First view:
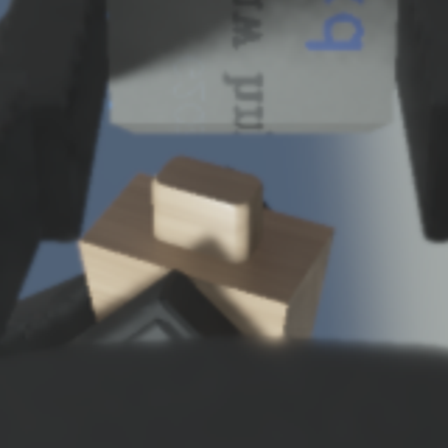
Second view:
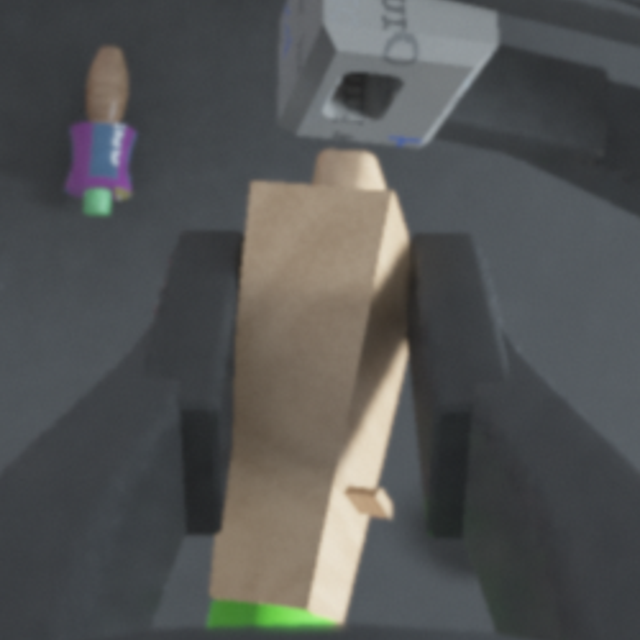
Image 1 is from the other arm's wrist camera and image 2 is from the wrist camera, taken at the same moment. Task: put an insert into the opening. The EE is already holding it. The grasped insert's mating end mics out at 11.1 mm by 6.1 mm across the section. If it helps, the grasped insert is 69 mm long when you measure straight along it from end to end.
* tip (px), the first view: [208, 180]

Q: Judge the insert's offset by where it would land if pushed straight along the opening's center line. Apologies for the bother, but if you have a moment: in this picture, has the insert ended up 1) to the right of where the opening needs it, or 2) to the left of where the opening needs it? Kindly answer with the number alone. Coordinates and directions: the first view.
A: 2

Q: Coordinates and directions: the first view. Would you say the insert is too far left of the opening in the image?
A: Yes

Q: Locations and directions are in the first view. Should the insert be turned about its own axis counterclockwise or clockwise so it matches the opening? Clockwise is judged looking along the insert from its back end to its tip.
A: clockwise
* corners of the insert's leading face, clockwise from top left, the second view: [317, 149], [372, 152], [387, 198], [336, 194]
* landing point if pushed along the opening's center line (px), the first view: [206, 82]
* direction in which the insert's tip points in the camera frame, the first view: [0.02, -0.88, -0.47]

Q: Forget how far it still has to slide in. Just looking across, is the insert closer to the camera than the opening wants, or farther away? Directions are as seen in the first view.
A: farther away
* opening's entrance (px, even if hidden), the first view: [244, 90]

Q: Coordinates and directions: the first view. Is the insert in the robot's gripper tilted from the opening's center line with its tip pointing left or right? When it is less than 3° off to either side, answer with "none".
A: none

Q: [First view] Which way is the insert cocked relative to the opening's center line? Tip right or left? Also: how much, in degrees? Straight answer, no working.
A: 0.9° right
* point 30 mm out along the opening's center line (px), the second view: [362, 358]

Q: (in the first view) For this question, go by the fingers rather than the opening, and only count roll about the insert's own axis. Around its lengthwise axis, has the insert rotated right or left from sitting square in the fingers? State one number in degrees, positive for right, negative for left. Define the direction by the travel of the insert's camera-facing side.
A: -10.9
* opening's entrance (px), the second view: [362, 97]
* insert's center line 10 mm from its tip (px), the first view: [208, 254]
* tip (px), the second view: [353, 174]
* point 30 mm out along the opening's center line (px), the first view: [245, 340]
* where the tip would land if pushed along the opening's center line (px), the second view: [354, 80]

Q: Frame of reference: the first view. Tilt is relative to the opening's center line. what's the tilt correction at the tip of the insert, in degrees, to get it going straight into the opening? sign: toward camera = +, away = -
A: -9.1°

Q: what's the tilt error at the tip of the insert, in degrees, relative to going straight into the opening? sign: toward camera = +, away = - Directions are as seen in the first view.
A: +9.1°
